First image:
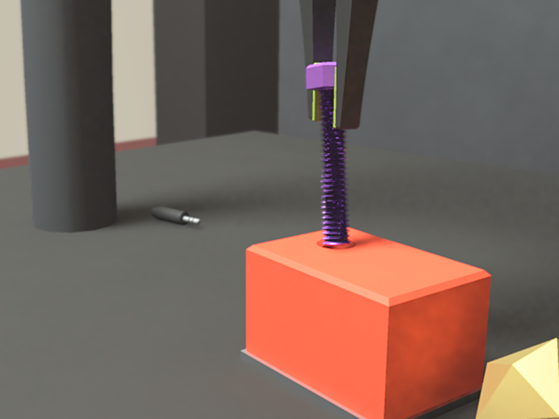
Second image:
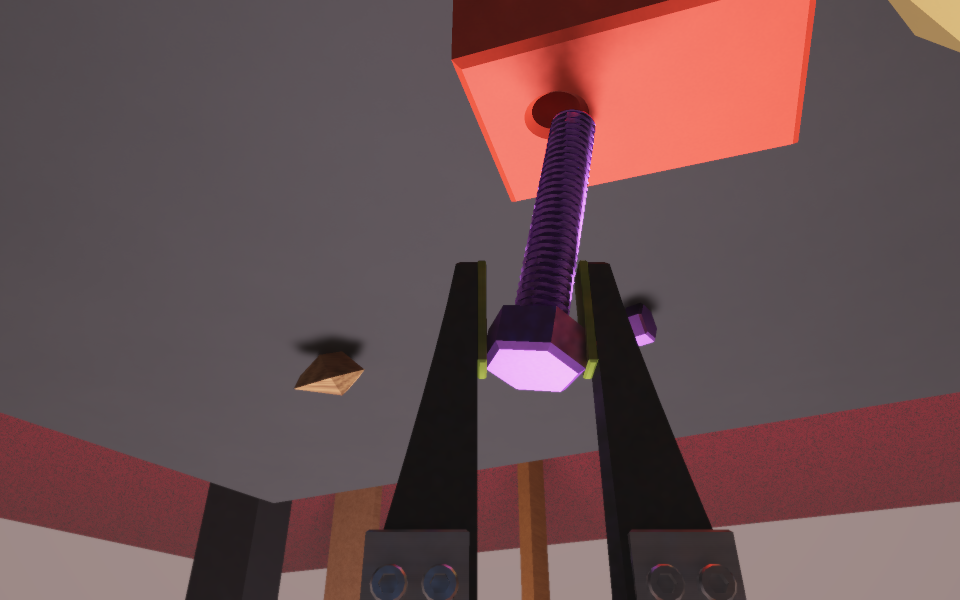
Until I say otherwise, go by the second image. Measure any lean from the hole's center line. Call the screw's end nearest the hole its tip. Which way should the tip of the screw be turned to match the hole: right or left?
Left

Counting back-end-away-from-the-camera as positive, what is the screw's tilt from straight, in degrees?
-4 degrees

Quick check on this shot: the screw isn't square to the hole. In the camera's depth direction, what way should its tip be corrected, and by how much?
Toward the camera, 4°

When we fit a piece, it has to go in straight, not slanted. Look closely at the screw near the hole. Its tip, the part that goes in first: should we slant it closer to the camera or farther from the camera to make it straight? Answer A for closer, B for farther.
A

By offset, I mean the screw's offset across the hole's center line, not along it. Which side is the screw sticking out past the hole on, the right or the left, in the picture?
right

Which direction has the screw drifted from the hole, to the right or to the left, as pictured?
It has drifted to the right.

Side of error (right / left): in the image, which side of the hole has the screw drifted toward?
Right

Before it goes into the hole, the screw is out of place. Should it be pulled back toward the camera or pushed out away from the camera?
Pulled back
